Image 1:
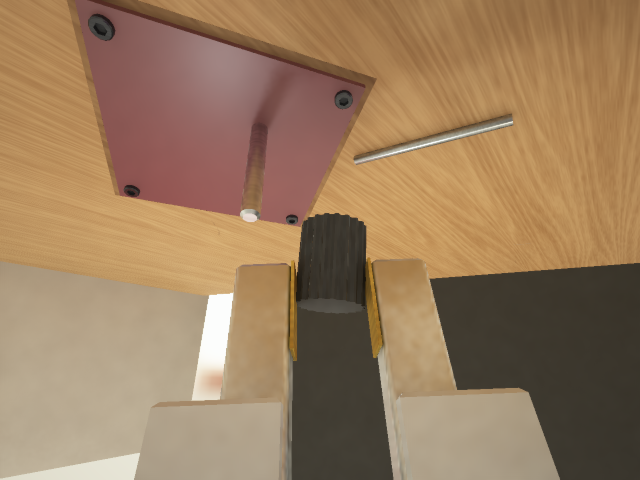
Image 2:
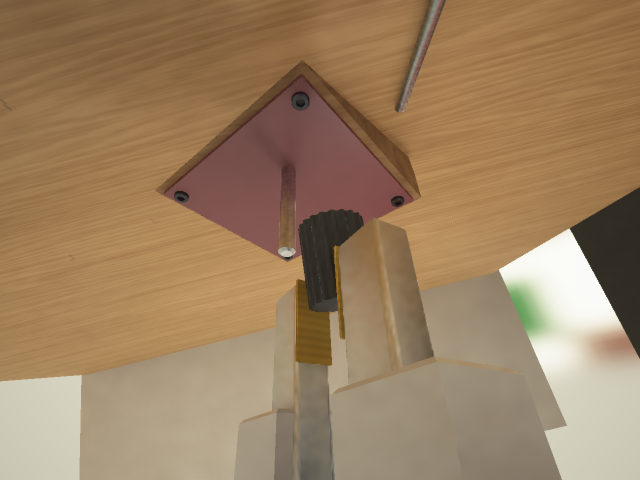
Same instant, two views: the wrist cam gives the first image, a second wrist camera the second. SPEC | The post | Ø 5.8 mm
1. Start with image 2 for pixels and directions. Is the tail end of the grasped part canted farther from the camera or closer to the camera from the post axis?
farther
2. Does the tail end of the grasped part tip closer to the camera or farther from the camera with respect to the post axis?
farther
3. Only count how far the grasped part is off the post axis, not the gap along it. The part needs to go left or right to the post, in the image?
Left
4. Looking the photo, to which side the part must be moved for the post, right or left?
Left
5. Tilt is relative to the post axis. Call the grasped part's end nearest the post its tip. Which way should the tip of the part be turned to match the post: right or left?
Right
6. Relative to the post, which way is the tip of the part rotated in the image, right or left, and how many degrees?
Left, 7 degrees
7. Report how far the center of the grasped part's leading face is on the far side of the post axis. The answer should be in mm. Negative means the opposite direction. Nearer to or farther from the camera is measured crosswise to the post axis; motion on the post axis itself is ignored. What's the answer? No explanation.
-19.7
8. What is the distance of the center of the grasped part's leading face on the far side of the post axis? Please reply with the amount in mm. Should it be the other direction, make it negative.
-19.7
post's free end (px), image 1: x=250, y=217
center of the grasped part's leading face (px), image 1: x=334, y=227
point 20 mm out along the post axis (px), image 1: x=243, y=280
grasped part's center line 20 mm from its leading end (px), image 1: x=330, y=297
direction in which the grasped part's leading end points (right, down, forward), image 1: [0.07, -0.92, 0.39]
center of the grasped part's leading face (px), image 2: x=330, y=225
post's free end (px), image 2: x=286, y=253
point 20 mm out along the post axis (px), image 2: x=285, y=310
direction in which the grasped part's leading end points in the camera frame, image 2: [-0.15, -0.91, 0.39]
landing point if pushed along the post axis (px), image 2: x=329, y=216
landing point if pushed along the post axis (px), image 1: x=333, y=219
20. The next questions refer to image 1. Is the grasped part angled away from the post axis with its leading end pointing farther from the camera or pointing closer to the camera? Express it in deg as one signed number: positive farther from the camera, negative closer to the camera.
-12
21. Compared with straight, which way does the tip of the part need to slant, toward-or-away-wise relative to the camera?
Away from the camera
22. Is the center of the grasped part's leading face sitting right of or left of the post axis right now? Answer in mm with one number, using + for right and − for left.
23.9
